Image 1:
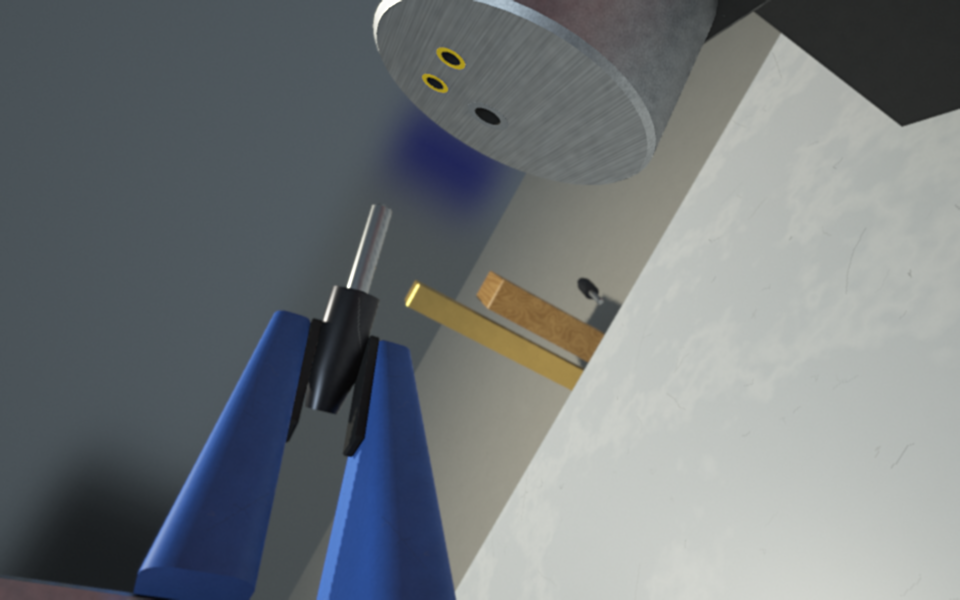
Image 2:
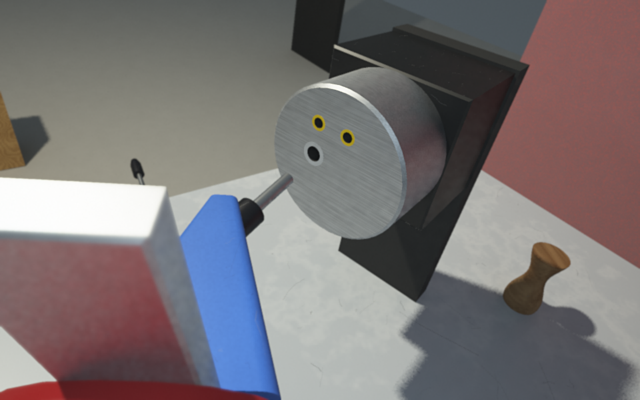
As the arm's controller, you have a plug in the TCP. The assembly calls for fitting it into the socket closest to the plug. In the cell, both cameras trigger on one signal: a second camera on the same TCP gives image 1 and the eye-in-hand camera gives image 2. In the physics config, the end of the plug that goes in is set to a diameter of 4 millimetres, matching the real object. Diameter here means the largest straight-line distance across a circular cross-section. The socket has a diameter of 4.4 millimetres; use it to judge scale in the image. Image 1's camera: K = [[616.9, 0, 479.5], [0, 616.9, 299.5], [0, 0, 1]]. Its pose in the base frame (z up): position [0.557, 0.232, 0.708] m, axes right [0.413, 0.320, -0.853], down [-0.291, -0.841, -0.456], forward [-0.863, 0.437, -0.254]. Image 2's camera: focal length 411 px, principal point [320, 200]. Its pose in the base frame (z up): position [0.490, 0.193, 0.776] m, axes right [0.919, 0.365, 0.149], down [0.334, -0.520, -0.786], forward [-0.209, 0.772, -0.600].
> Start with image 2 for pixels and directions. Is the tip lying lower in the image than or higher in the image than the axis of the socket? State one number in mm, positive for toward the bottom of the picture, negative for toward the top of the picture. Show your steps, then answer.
Tip at [289, 177], socket at [347, 137]
Gap along the axis ≈ 34.7 mm
Pushed straight in, it lands at [351, 144]
Its miss has a component of 7.6 px toward the bottom of the picture
Scale that way ≈ 2.68 px/mm
Offset = 7.6 / 2.68 = 2.8 mm
Answer: 2.8
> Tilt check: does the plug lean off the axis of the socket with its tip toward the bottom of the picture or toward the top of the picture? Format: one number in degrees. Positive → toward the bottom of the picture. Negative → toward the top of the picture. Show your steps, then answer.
Tip at [289, 177]
20 mm back along its center line: [247, 214]
If it were straight, that would be at [242, 202]
The difference has a component of 13.2 px toward the bottom of the picture
At about 3.49 px/mm, that's 13.2 / 3.49 = 3.8 mm
Its rear end leans asin(3.8 / 20) = 11° that way, so its tip points toward the top of the picture
Answer: -11
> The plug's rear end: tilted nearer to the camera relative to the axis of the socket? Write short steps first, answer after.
If it were straight, the plug would be seen about 50° from end-on
It's seen about 54° from end-on
Its rear end leans 54 - 50 = 4° further from the camera, so its tip points nearer to the camera
Answer: No
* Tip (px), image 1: [383, 206]
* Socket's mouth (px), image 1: [450, 58]
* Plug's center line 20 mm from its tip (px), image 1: [353, 304]
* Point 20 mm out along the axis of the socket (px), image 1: [407, 141]
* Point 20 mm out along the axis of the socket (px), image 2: [313, 154]
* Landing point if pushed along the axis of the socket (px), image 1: [460, 58]
